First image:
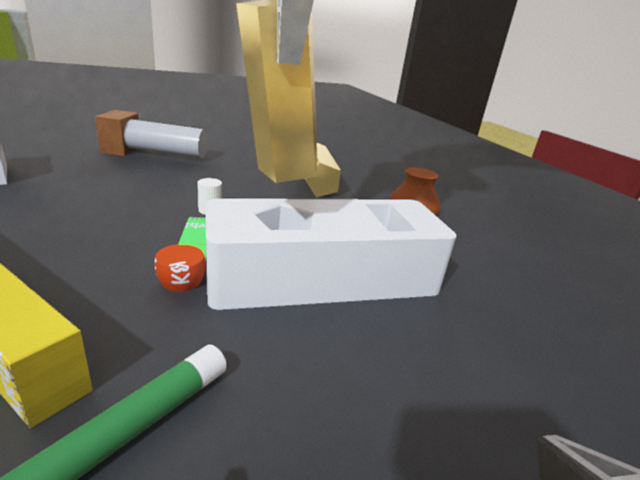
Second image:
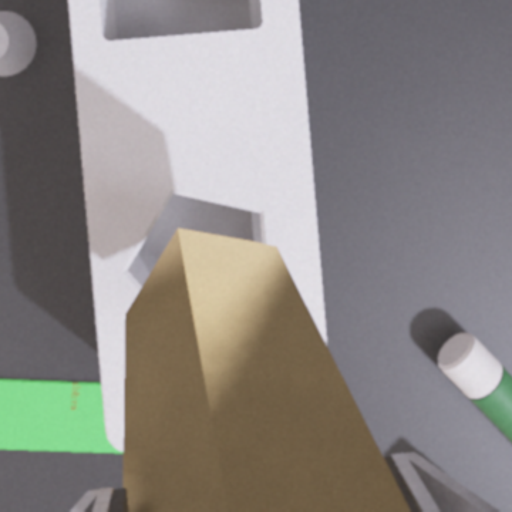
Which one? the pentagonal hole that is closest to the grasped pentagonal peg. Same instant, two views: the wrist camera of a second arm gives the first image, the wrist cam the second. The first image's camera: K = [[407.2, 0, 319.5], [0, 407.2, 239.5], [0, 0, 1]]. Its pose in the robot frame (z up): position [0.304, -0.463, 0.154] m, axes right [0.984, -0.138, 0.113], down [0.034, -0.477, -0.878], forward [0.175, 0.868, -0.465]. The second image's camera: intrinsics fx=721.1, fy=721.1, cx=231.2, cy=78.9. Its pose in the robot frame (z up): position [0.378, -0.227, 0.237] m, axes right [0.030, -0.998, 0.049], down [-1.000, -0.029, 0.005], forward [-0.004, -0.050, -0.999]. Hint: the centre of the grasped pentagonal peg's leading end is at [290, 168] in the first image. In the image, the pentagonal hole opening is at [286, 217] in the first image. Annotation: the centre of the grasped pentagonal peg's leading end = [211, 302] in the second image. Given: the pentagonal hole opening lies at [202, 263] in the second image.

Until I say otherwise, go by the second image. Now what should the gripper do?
Swing the grasped pentagonal peg's back end 5° left and 9° up in the image, pivoting on its tip. Move the grasped pentagonal peg 2 mm left. Then guide it straight in.
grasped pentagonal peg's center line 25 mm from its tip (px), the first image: [286, 127]
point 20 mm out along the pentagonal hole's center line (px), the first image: [288, 187]
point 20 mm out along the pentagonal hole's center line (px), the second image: [203, 285]
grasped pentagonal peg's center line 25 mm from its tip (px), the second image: [226, 365]
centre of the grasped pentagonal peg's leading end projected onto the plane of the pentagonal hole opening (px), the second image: [208, 264]
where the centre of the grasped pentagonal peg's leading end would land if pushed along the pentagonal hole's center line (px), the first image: [286, 218]
